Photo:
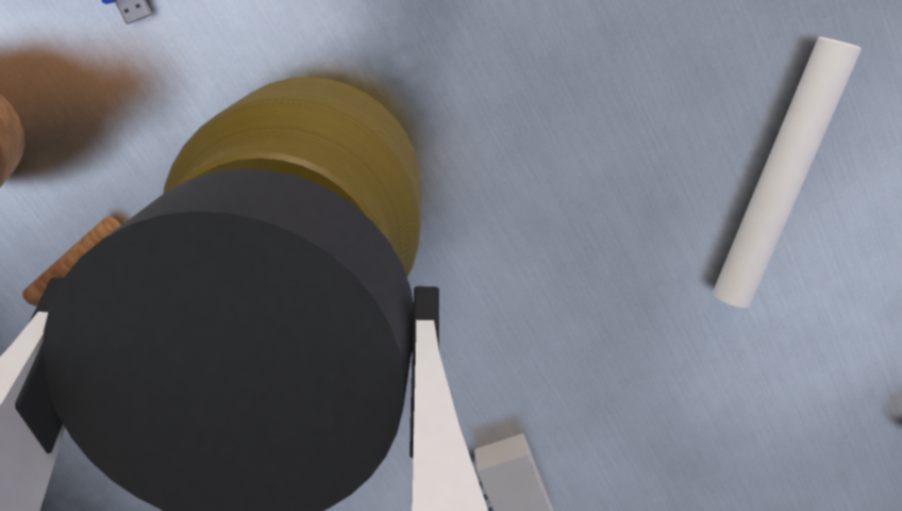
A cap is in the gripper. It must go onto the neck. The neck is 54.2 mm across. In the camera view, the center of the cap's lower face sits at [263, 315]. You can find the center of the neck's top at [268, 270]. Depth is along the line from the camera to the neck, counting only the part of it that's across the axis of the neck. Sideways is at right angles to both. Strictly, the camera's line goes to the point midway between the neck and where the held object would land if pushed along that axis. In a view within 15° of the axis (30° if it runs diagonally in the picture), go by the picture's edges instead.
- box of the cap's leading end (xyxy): [112, 168, 414, 442]
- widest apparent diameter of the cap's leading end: 308 px
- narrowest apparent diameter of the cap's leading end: 266 px
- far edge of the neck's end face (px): [223, 360]
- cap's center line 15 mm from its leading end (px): [242, 353]
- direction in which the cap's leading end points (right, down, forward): [0.02, -0.37, 0.93]
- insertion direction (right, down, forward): [-0.03, -0.35, 0.94]
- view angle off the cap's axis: 30°
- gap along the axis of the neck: 23.5 mm
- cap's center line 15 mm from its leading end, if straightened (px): [246, 351]
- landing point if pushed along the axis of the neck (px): [284, 272]
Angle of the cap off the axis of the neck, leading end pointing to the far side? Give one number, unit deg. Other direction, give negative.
-3
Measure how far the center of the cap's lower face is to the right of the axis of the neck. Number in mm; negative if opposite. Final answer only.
+3.4
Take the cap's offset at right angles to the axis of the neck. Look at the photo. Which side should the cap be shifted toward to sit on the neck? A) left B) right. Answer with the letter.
A
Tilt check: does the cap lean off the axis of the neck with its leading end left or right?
right
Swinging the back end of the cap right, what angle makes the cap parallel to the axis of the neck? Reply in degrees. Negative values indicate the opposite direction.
+2
